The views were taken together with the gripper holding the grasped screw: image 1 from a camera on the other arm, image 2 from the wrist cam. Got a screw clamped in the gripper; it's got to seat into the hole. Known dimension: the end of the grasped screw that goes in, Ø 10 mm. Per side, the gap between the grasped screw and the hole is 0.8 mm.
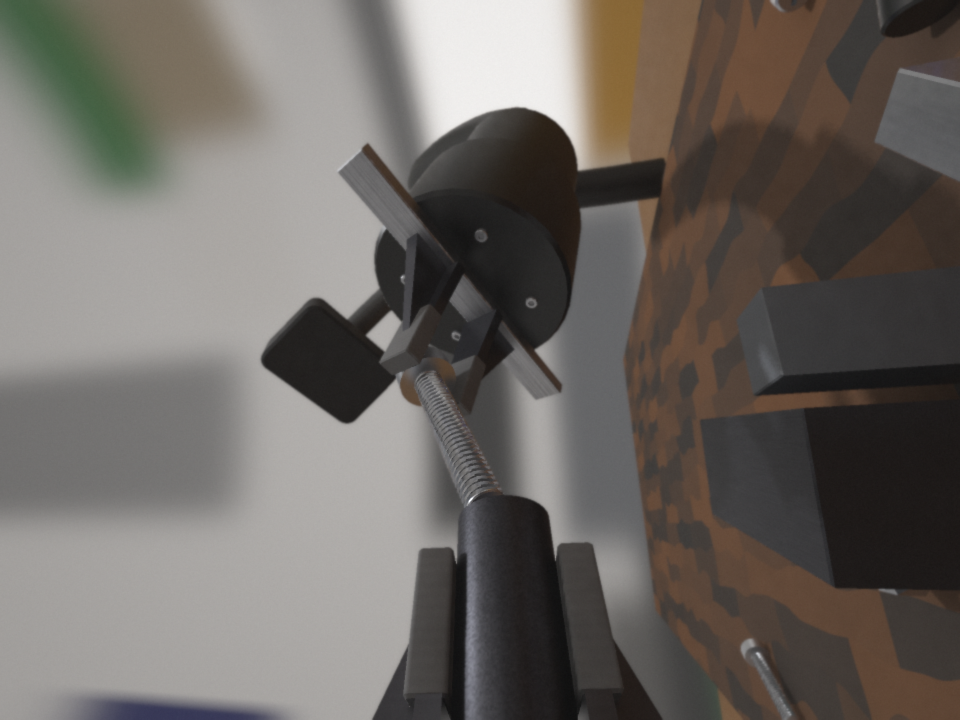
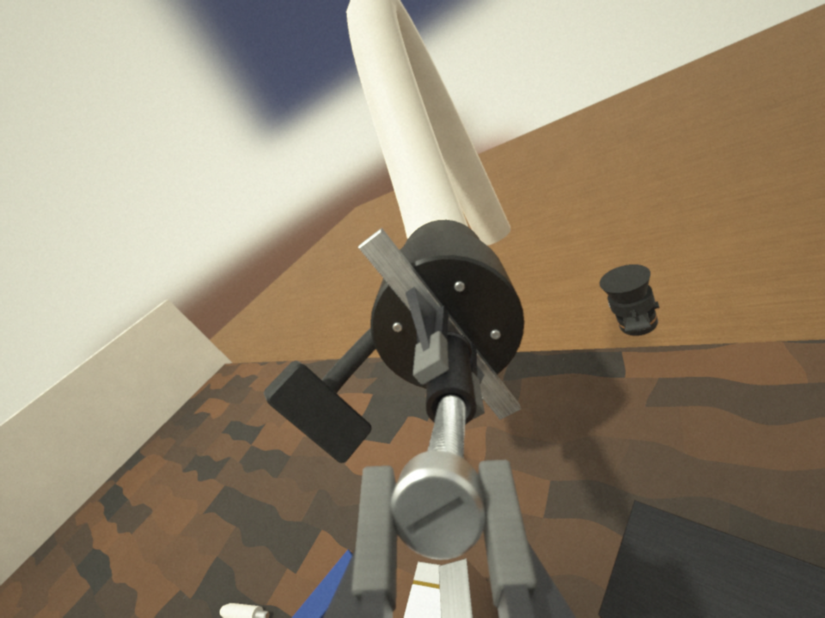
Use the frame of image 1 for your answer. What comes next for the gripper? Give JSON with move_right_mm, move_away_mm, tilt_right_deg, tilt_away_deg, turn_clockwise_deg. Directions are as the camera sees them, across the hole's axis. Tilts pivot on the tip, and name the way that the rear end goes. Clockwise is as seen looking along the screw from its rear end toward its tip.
{"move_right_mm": 3.6, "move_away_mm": -2.8, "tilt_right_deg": 20, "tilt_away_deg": -8, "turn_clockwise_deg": 0}
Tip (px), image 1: x=486, y=506
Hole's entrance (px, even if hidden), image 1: x=503, y=521
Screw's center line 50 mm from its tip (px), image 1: x=432, y=391
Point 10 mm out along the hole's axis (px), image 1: x=501, y=482
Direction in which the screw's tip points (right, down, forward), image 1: [0.33, 0.46, -0.82]
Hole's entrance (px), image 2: x=451, y=408
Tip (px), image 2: x=452, y=408
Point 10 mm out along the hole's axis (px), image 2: x=452, y=426
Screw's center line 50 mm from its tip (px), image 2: x=441, y=478
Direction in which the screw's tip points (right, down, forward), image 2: [0.15, -0.07, 0.99]
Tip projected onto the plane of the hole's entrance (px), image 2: x=451, y=398
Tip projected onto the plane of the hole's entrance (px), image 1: x=487, y=529
